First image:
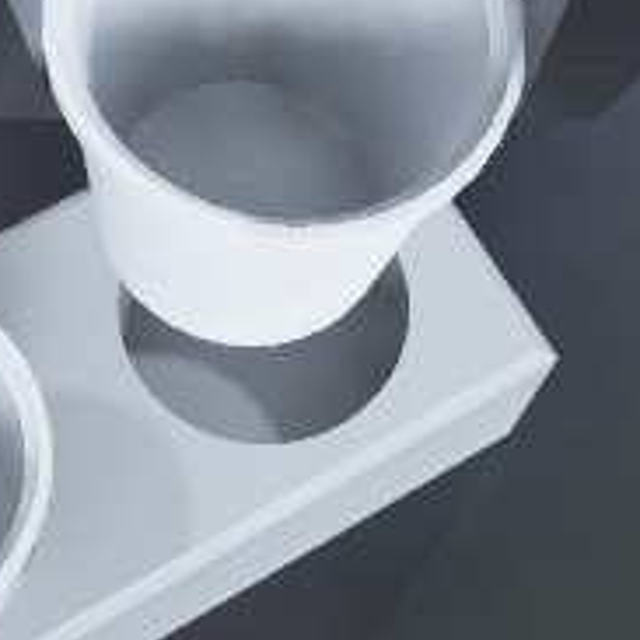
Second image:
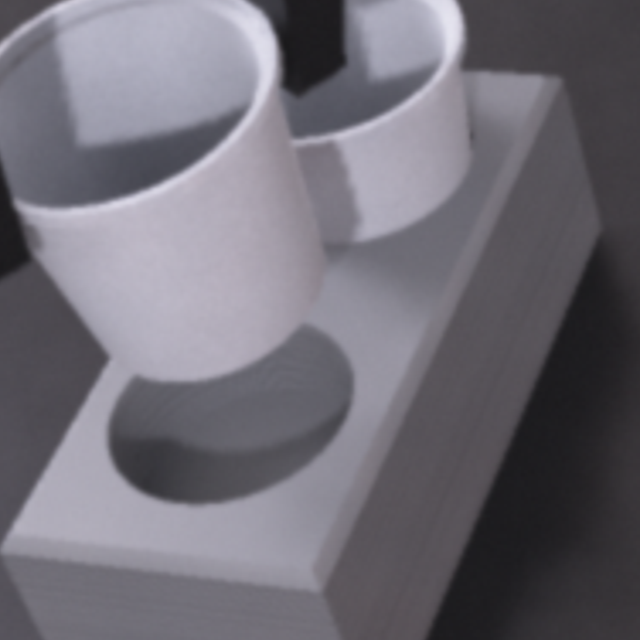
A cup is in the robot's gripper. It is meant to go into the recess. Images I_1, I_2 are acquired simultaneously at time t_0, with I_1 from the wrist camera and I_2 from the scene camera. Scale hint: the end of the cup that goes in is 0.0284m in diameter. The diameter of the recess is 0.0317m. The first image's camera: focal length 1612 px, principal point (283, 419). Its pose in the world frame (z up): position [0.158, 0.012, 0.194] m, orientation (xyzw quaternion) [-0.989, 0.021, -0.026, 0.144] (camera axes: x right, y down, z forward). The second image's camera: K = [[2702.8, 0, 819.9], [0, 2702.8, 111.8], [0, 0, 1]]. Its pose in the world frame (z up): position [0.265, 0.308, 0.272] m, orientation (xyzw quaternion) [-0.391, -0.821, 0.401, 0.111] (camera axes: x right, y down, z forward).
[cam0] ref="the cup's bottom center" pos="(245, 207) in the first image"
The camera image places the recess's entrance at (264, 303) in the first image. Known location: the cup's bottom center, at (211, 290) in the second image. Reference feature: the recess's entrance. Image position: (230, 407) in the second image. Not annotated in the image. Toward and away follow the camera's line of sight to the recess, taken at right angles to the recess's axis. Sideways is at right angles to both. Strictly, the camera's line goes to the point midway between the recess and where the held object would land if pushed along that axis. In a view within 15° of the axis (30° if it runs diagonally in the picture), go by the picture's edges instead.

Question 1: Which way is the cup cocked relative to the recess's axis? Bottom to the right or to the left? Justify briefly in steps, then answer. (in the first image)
Bottom at (245, 207)
30 mm back along its center line: (281, 43)
If it were straight, that would be at (254, 50)
The difference has a component of 25.9 px to the right
At about 12.75 px/mm, that's 25.9 / 12.75 = 2.0 mm
Its back end leans asin(2.0 / 30) = 4° that way, so its bottom points to the left
Answer: Left

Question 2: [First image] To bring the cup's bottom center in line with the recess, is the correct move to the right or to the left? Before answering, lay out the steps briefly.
Bottom at (245, 207), recess at (264, 303)
Gap along the axis ≈ 20.4 mm
Pushed straight in, it lands at (241, 285)
Its miss has a component of 24.4 px to the left
Scale that way ≈ 9.25 px/mm
Offset = 24.4 / 9.25 = 2.6 mm
Answer: Right

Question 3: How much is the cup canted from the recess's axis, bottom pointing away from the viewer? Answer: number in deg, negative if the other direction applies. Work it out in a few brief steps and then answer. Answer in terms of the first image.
If it were straight, the cup would be seen about 24° from end-on
It's seen about 26° from end-on
Its back end leans 26 - 24 = 2° away from the viewer, so its bottom points toward the viewer
Answer: -2

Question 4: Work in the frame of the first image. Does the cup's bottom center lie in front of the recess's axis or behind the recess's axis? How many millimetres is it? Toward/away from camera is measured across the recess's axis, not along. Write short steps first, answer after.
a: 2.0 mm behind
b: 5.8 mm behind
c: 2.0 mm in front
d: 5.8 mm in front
The first image: bottom at (245, 207), recess at (264, 303)
The second image: bottom at (211, 290), recess at (230, 407)
Let g be the gap along the axis, d the offset away from the first image's camera, and s the offset to the right in the first image
s ≈ -2.6 mm
In the first image it looks 9.0 mm out along the axis: 0.35 g + 0.93 d + 0.02 s = 9.0
In the second image it looks 14.1 mm out along the axis: 0.73 g - 0.66 d - 0.19 s = 14.1
Solving: g = 20.5 mm, d = 2.0 mm
Answer: a
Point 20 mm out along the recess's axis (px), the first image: (271, 230)
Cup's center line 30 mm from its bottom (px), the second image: (126, 117)
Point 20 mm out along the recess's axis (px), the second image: (185, 296)
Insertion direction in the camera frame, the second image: [0.13, 0.75, 0.65]
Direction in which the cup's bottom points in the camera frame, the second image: [0.16, 0.70, 0.70]
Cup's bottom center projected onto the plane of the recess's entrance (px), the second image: (256, 404)

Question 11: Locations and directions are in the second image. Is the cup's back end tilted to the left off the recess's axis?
Yes
